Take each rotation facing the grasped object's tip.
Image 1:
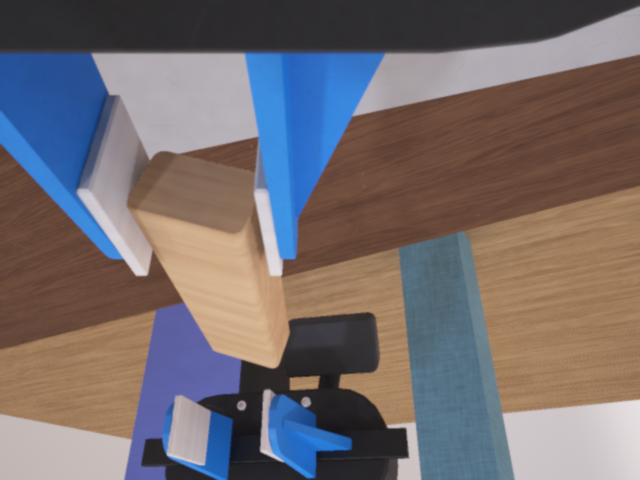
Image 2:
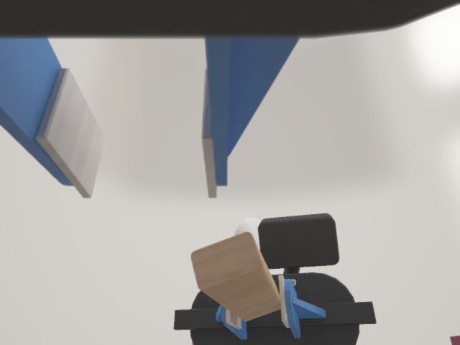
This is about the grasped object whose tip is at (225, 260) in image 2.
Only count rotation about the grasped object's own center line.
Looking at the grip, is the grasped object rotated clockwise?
No
